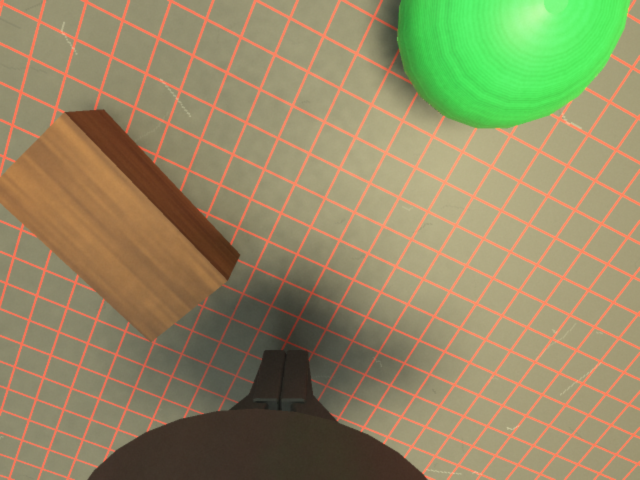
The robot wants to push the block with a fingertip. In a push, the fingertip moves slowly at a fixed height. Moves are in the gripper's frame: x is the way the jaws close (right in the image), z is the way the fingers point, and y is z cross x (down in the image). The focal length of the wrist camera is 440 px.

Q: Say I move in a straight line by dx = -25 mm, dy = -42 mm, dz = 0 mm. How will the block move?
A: It slides, and turns counterclockwise by about 10° (seen from above).

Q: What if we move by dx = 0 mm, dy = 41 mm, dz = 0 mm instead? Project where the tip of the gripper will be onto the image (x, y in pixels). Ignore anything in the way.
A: (287, 471)

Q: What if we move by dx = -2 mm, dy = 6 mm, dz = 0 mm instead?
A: (282, 388)
